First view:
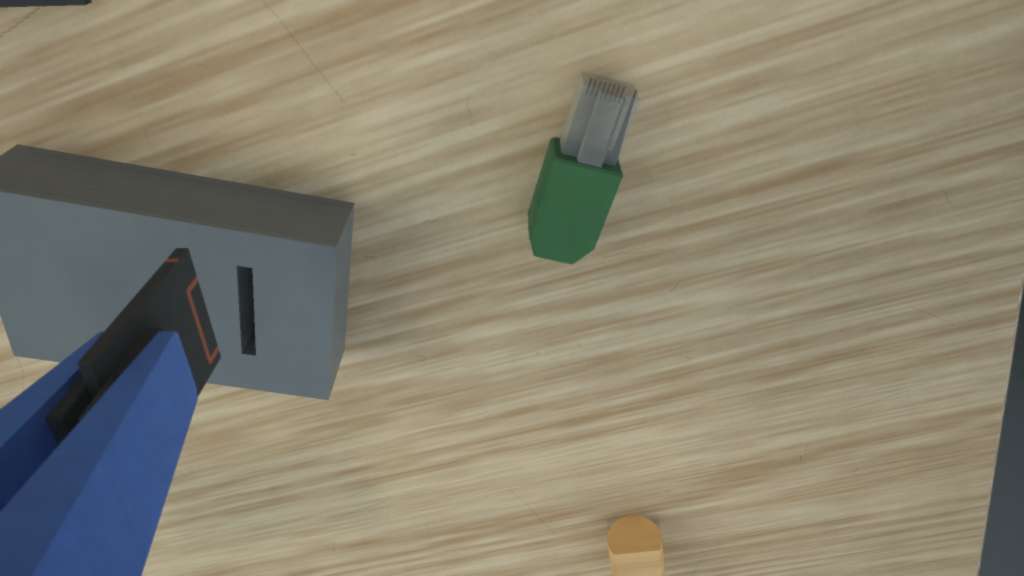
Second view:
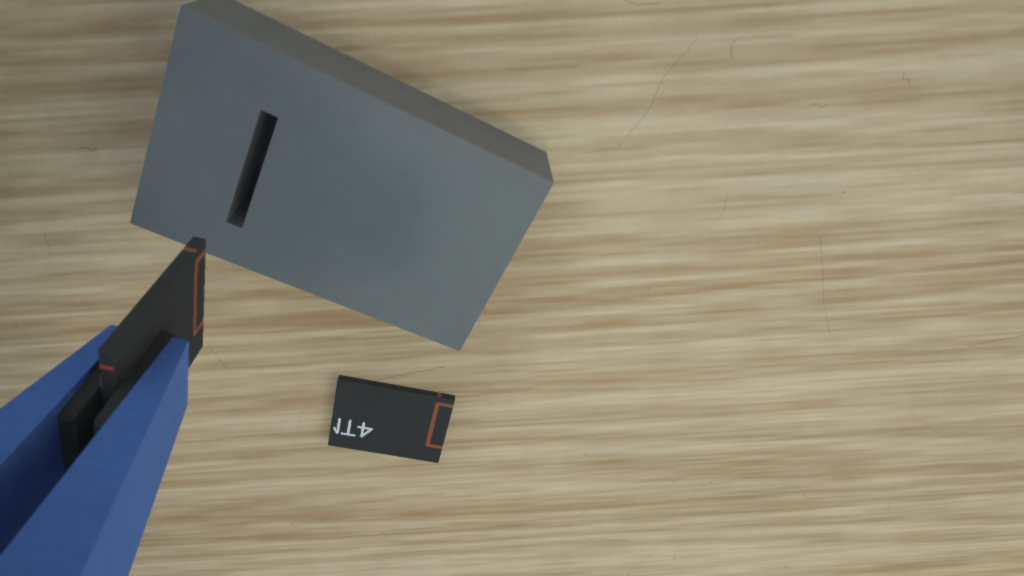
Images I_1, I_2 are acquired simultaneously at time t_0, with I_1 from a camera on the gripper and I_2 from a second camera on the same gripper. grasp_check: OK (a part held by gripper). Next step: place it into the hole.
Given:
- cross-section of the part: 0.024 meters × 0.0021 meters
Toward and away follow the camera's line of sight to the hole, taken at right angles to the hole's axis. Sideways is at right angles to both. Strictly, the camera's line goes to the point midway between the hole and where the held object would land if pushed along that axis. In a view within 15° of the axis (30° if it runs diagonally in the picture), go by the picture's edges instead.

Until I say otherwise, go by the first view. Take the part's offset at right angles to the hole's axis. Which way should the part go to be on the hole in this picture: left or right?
right

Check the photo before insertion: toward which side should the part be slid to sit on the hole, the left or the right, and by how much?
The right, 8.4 mm

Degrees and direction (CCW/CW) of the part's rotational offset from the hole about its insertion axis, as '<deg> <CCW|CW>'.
11 CCW

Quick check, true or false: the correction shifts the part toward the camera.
False

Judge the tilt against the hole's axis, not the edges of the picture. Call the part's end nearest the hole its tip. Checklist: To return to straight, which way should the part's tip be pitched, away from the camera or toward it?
The tip should be pitched 3° toward the camera.

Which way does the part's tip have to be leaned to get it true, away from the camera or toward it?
Toward

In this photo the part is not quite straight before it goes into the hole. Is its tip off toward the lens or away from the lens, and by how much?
Away from the lens, 3°
